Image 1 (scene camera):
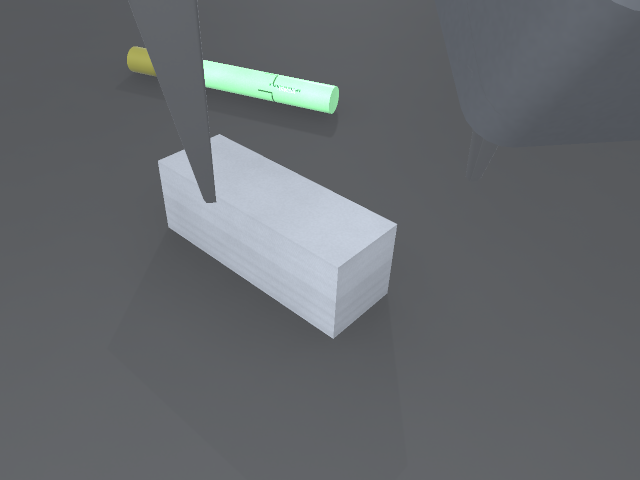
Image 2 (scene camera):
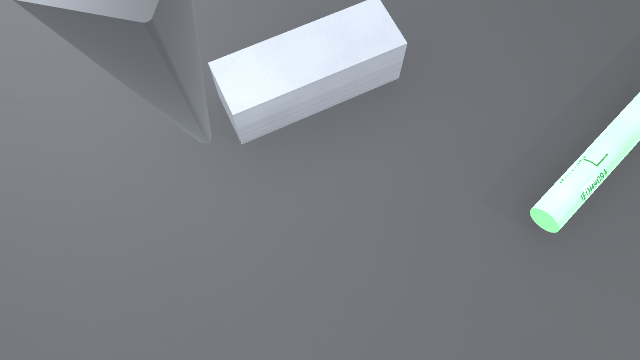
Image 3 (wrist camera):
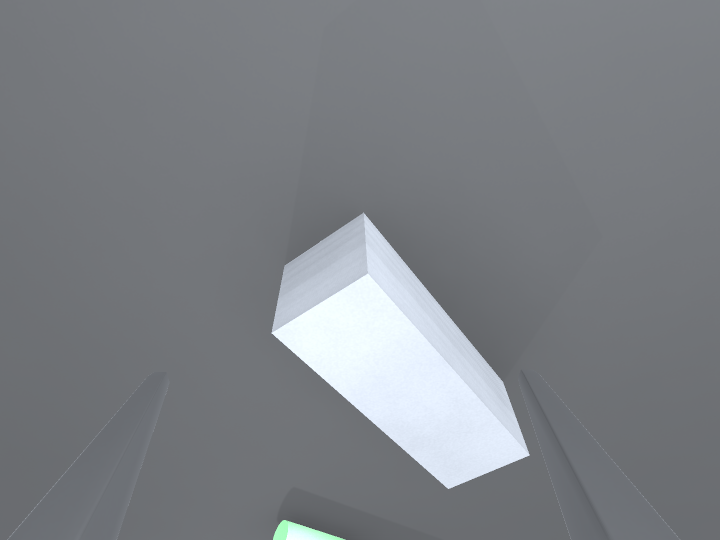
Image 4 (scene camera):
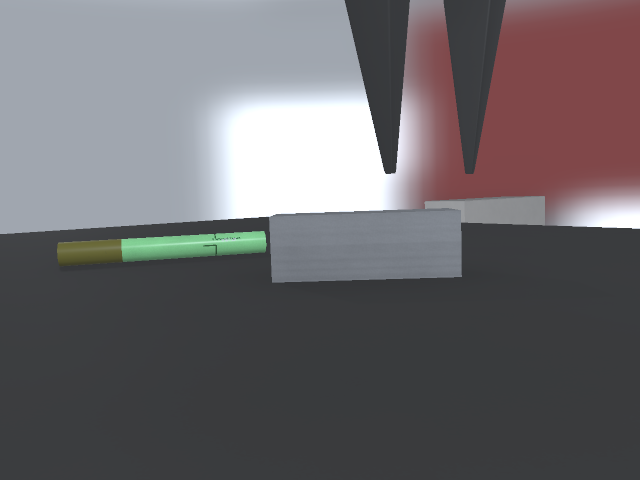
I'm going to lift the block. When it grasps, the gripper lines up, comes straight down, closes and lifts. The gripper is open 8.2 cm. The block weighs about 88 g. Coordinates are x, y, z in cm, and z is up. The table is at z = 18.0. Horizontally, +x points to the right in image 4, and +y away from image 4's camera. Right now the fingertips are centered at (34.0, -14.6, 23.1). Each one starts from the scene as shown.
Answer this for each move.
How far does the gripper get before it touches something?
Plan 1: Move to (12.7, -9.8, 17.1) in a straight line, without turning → About 19.3 cm
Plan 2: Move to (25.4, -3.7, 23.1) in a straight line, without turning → All the way
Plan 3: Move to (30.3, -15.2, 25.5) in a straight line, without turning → All the way
